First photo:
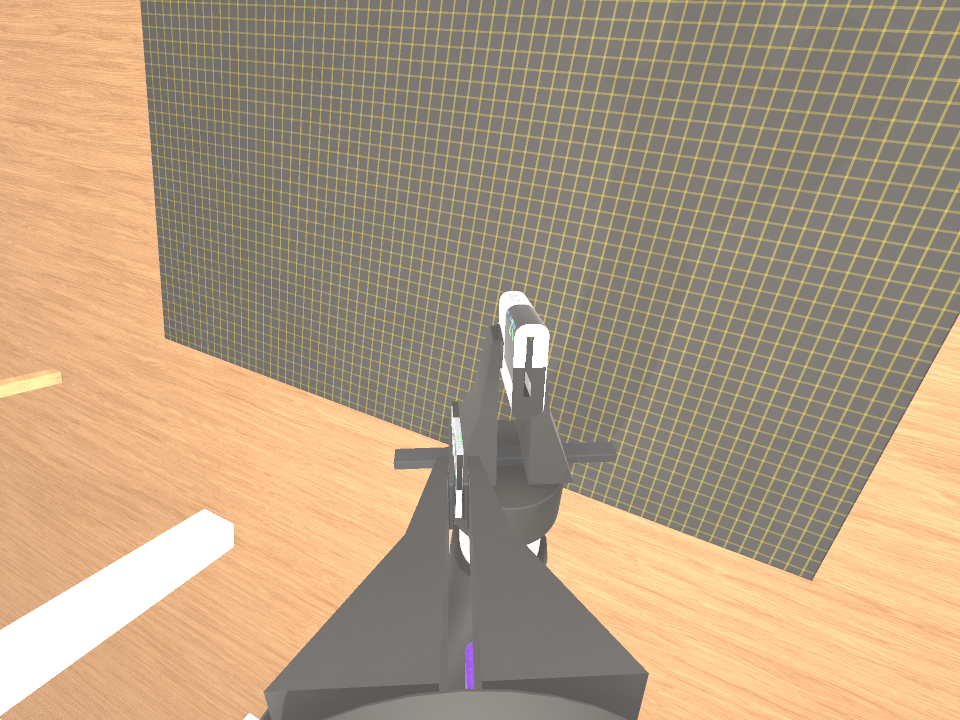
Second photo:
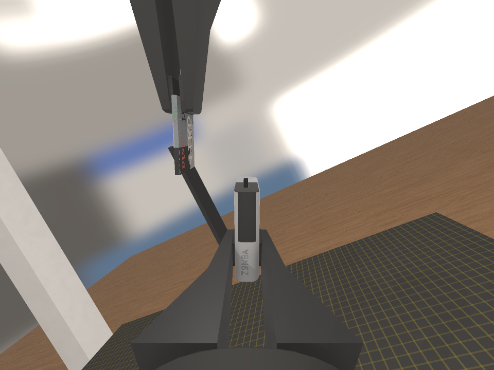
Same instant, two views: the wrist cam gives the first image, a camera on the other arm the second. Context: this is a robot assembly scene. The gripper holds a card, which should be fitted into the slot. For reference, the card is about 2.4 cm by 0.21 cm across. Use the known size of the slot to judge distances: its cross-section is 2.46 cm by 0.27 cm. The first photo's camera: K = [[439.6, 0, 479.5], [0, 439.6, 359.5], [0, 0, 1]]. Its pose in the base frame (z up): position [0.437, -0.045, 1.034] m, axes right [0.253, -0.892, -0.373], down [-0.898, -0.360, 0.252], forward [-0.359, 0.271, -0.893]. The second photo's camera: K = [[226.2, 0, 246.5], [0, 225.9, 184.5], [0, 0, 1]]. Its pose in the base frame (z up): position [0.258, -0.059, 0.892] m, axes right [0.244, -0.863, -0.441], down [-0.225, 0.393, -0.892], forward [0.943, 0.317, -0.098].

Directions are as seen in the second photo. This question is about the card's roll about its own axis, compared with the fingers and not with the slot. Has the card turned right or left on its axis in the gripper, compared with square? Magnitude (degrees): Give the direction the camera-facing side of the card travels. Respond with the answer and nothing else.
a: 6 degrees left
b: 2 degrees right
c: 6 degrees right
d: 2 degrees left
d
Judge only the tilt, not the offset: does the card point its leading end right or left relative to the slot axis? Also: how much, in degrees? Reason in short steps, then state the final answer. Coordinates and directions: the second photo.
Leading end at [185, 170]
20 mm back along its center line: [184, 127]
If it were straight, that would be at [183, 127]
The difference has a component of 1.3 px right
At about 2.26 px/mm, that's 1.3 / 2.26 = 0.6 mm
Its rear end leans asin(0.6 / 20) = 2° that way, so its leading end points left
=> left, 2 degrees
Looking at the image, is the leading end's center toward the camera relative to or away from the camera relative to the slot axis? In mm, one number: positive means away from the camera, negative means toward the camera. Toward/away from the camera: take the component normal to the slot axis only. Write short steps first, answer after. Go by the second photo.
The second photo: leading end at [185, 170], slot at [245, 182]
The first photo: leading end at [454, 430], slot at [528, 367]
Let g be the gap along the axis, d the offset away from the second photo's camera, and s the offset to the right in the second photo
s ≈ -30.6 mm
In the second photo it looks 5.6 mm out along the axis: 0.98 g + 0.22 d + 0.03 s = 5.6
In the first photo it looks 10.4 mm out along the axis: 0.44 g - 0.86 d + 0.26 s = 10.4
Solving: g = 10.3 mm, d = -16.1 mm
=> -16.1
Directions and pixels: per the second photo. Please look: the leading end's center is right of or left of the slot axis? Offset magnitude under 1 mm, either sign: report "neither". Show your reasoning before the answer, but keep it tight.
Leading end at [185, 170], slot at [245, 182]
Gap along the axis ≈ 10.2 mm
Pushed straight in, it lands at [187, 191]
Its miss has a component of 58.4 px left
Scale that way ≈ 1.91 px/mm
Offset = 58.4 / 1.91 = 30.6 mm
=> left
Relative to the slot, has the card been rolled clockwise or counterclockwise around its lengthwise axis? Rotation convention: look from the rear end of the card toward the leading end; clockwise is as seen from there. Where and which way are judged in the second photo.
clockwise
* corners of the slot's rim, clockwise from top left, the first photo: [526, 336], [533, 336], [530, 396], [523, 397]
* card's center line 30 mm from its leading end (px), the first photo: [458, 482]
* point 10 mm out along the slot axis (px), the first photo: [533, 379]
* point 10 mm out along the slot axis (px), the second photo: [245, 164]
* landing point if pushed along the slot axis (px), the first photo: [453, 416]
